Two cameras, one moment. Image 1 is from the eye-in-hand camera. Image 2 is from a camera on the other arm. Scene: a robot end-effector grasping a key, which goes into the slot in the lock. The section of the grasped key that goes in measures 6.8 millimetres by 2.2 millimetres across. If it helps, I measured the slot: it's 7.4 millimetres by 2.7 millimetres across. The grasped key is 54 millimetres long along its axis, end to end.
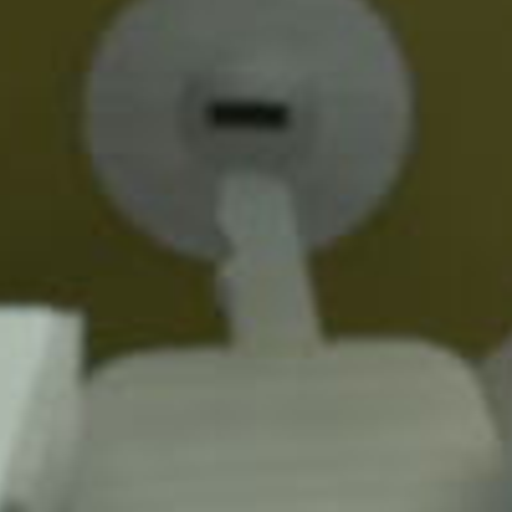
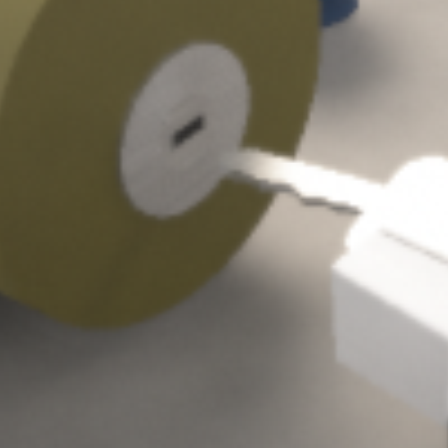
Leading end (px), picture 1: (243, 183)
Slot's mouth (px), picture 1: (248, 114)
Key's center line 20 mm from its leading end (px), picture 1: (263, 306)
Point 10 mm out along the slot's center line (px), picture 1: (241, 164)
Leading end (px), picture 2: (223, 161)
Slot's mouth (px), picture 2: (188, 131)
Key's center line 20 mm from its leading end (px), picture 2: (333, 194)
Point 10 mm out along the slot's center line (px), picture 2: (237, 151)
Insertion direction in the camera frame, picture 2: [-0.87, -0.33, 0.37]
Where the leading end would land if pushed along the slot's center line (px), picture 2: (191, 147)
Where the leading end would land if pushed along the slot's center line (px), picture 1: (247, 149)

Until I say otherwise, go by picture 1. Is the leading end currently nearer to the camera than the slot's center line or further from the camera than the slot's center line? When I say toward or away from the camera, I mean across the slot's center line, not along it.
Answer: Further

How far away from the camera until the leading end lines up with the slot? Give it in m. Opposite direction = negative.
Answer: -0.0033

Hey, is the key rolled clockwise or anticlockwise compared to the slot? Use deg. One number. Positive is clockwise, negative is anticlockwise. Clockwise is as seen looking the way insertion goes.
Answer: -0.1

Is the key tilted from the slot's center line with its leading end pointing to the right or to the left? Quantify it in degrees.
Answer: 7.5° left

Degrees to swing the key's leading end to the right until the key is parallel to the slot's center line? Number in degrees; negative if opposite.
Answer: +7.5

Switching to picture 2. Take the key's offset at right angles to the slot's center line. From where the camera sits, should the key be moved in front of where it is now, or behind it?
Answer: in front

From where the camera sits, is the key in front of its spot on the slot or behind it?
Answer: behind
